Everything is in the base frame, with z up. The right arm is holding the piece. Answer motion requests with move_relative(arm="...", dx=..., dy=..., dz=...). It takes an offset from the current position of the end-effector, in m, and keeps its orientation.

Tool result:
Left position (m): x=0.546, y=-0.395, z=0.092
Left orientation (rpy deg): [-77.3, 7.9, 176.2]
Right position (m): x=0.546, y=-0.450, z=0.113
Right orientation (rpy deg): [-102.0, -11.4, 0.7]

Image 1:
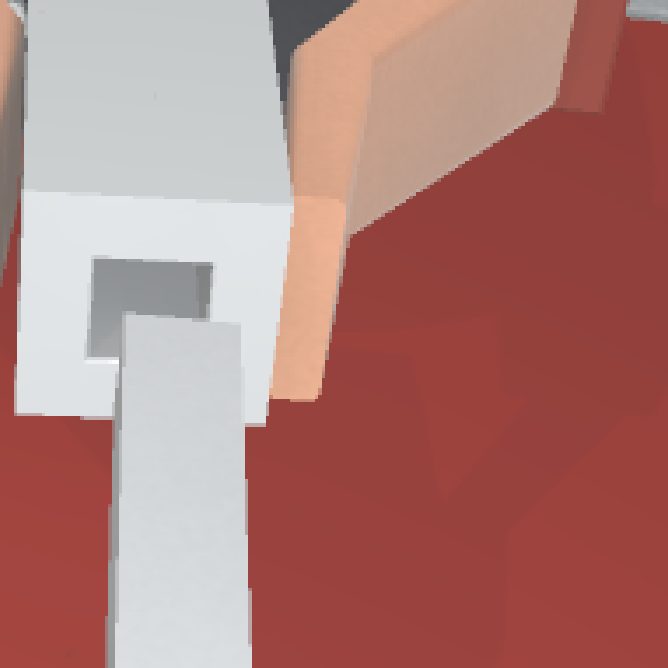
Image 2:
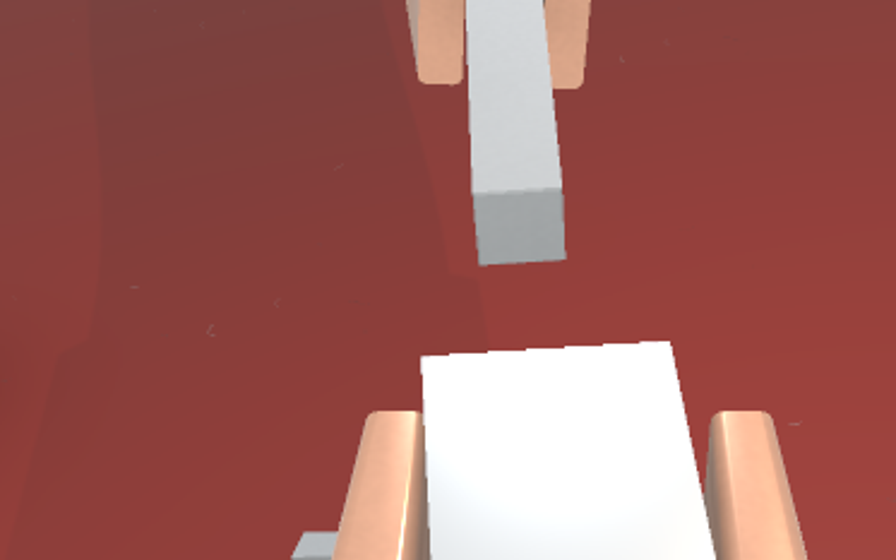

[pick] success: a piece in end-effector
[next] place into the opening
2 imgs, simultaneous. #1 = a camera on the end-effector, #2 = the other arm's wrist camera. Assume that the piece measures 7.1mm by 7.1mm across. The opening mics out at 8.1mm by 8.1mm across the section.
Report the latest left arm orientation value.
[-77.3, 7.9, 176.2]
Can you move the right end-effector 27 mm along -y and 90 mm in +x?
move_relative(arm="right", dx=0.090, dy=-0.027, dz=0.000)
